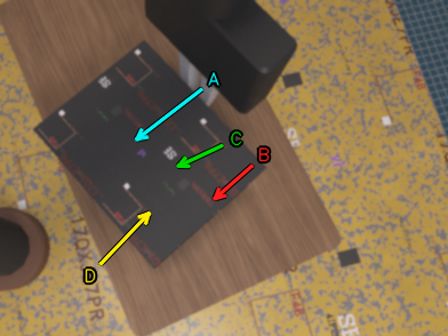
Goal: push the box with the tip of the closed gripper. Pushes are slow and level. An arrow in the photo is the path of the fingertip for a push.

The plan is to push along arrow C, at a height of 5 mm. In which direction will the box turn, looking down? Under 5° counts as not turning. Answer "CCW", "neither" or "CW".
neither
